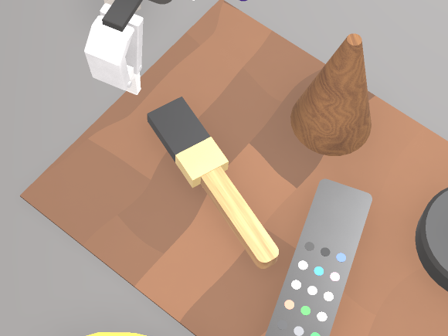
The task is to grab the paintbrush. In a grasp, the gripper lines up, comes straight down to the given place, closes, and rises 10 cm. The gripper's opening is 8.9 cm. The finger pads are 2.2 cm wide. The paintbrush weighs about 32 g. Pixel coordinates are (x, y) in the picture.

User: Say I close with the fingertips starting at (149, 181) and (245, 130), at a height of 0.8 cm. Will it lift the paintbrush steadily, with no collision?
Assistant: Yes.
